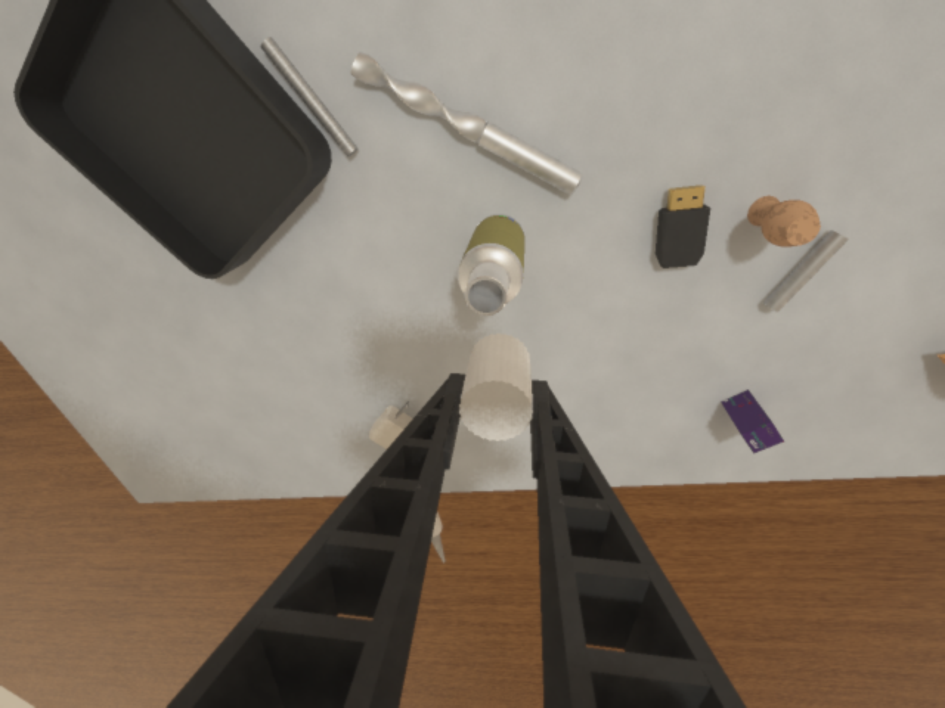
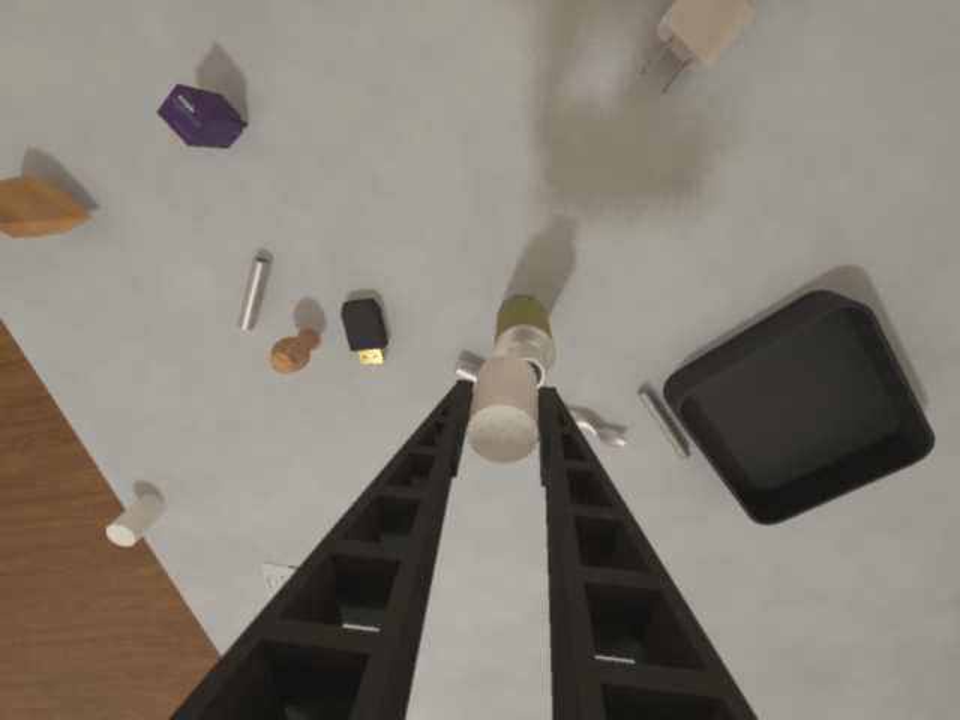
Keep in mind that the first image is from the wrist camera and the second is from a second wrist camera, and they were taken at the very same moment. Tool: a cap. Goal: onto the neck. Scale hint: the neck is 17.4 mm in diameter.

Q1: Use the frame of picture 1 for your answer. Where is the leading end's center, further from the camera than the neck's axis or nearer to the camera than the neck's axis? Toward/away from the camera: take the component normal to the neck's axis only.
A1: further
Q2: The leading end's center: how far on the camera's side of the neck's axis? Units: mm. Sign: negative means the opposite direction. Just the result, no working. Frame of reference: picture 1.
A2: -10.6
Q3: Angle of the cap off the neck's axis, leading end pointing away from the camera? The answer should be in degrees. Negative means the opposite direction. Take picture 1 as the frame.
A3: 4
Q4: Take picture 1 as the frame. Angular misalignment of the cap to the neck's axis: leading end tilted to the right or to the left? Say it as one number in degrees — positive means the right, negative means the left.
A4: -1
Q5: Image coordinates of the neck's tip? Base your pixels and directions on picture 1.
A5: (485, 296)
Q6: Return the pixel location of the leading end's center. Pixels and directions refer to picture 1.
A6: (499, 360)
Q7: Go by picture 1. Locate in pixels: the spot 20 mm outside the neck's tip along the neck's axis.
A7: (480, 318)
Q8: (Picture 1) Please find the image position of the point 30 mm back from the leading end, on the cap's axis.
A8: (495, 408)
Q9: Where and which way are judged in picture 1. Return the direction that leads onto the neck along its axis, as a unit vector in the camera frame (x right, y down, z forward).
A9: [0.12, -0.52, 0.85]
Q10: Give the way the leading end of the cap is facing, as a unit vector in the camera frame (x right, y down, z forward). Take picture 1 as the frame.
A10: [0.10, -0.46, 0.88]
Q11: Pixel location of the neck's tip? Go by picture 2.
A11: (525, 375)
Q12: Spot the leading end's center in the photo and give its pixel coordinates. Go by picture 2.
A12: (506, 381)
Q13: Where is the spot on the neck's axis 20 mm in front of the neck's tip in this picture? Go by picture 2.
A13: (526, 398)
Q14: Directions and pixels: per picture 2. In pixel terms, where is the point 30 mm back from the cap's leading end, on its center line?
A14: (502, 432)
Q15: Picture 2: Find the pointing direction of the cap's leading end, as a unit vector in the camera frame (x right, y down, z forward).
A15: [0.10, -0.46, 0.88]
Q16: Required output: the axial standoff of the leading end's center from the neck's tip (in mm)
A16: 29.1 mm
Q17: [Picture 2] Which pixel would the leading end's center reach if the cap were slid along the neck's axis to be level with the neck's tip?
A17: (507, 349)
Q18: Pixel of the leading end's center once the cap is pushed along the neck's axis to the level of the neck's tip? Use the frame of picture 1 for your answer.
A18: (504, 323)
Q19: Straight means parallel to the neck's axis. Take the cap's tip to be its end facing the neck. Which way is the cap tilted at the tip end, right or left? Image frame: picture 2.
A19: Right
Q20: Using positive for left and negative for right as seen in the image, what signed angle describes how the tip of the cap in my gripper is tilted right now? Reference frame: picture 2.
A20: -2°
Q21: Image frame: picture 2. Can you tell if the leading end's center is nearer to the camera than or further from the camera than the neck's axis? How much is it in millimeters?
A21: nearer, 12.3 mm
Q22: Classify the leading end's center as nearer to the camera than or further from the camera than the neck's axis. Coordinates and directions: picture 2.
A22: nearer
